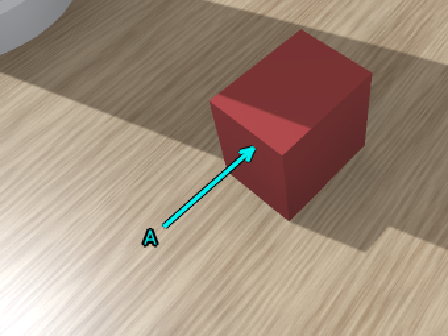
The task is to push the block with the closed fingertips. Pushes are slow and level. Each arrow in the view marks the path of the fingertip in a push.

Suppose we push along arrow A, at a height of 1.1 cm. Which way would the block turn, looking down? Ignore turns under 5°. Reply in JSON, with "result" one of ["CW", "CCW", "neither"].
{"result": "CW"}
